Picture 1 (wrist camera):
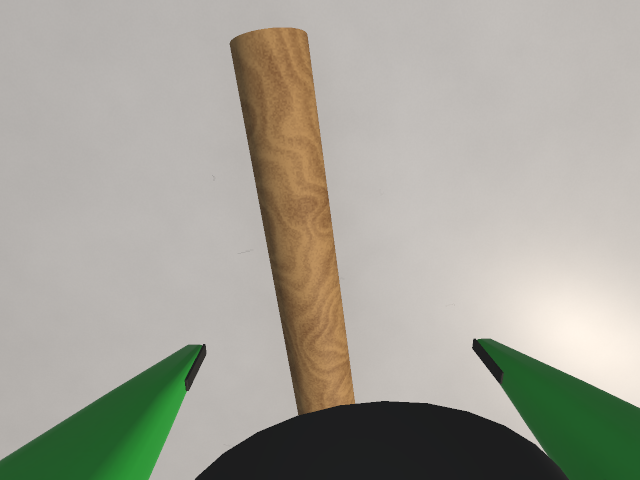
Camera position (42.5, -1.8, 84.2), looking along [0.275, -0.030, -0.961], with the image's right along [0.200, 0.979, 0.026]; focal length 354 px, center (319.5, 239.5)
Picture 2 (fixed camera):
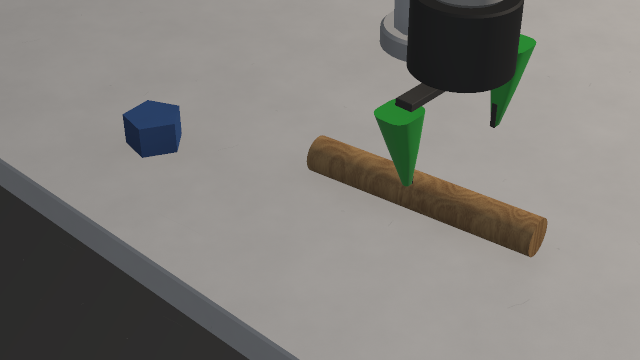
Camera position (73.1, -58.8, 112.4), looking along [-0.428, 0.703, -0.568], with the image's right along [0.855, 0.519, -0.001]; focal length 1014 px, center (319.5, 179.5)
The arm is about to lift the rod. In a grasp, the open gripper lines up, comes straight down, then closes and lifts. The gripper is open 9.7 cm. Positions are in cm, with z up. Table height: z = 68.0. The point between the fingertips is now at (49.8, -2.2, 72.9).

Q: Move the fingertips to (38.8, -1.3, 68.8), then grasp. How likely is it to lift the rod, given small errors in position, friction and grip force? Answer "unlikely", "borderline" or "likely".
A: unlikely

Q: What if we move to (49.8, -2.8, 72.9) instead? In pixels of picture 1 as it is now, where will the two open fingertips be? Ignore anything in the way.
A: (191, 351) and (457, 346)

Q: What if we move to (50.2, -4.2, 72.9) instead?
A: (158, 369) and (421, 363)

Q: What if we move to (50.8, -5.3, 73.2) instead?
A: (131, 392) and (395, 386)

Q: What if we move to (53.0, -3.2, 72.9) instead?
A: (205, 424) and (454, 418)

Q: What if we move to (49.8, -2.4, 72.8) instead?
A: (203, 347) and (467, 342)

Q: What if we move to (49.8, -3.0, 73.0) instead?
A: (185, 353) and (453, 348)
